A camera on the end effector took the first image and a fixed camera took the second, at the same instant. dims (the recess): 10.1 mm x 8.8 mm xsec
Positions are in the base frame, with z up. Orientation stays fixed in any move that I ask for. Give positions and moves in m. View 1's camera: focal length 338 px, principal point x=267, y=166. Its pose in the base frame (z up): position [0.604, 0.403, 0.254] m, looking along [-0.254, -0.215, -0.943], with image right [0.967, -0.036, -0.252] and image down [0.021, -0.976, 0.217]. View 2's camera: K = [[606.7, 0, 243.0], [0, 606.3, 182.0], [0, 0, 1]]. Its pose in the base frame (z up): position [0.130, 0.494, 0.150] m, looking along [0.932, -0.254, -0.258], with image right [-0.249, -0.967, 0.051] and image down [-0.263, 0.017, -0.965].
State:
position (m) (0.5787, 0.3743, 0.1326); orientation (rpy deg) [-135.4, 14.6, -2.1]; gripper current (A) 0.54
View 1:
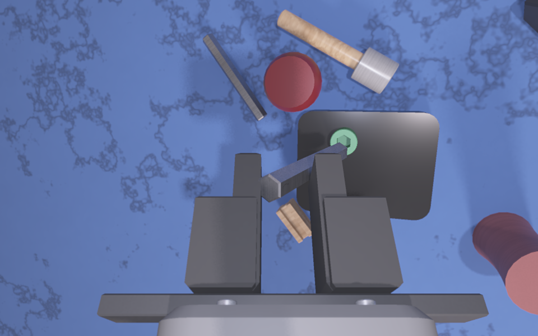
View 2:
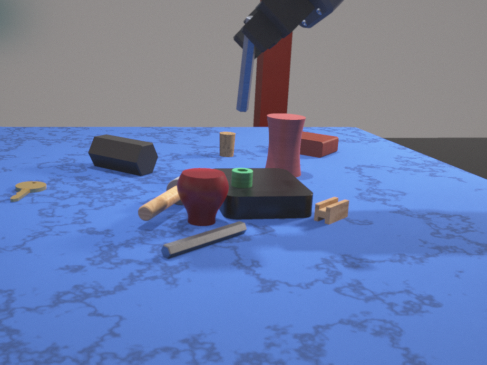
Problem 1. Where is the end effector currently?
(0.5787, 0.3743, 0.1326)
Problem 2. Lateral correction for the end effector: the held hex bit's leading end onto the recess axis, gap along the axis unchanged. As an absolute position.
(0.5789, 0.3714, 0.1326)
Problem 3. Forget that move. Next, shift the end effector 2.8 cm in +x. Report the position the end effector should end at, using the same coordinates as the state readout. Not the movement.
(0.6067, 0.3743, 0.1326)
